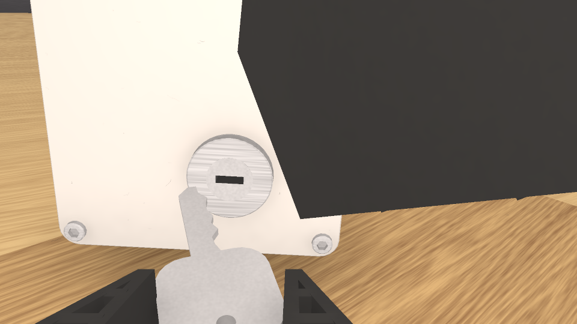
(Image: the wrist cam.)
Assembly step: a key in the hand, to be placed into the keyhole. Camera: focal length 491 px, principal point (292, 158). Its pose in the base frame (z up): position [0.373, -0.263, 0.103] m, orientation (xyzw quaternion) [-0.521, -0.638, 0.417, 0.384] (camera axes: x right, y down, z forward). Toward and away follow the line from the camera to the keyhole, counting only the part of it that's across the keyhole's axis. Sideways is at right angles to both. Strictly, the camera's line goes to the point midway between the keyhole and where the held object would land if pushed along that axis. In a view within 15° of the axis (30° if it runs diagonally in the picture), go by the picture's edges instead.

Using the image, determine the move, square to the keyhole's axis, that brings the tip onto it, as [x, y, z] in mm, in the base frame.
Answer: [-1.5, 9.3, -0.1]
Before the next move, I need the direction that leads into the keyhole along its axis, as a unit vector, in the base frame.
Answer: [-0.99, -0.16, 0.00]
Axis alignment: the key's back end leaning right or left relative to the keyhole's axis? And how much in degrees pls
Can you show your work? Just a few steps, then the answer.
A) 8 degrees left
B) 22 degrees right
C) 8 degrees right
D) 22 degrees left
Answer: Tip at (191, 189)
30 mm back along its center line: (211, 266)
If it were straight, that would be at (165, 246)
The difference has a component of 49.9 px right
At about 4.45 px/mm, that's 49.9 / 4.45 = 11.2 mm
Its back end leans asin(11.2 / 30) = 22° that way, so its tip points left
Answer: B
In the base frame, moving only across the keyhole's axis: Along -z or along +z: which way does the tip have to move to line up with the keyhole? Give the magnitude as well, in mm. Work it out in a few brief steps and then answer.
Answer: Move right ≈ 9.0 mm, along [-0.15, 0.93, -0.33]
Move farther from the camera ≈ -3.0 mm, along [0.05, -0.33, -0.94]
z: 9.0 × -0.33 + -3.0 × -0.94 = -0.2 mm
Answer: 0.2 mm -z
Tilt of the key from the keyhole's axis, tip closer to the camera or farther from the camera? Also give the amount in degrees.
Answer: 6 degrees closer
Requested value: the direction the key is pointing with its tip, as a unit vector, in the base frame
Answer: [-0.86, -0.47, 0.21]
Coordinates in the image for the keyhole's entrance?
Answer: (229, 179)
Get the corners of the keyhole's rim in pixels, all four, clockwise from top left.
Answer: (215, 175), (243, 176), (243, 184), (215, 182)
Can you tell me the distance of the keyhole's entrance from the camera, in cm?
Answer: 14.7 cm
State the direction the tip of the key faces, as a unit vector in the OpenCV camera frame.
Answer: [-0.31, -0.54, 0.78]
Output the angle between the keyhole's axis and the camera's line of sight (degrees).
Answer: 25
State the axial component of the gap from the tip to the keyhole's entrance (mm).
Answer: 8.6
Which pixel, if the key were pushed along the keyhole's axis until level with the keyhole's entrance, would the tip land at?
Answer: (197, 177)
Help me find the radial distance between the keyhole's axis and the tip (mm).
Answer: 9.4
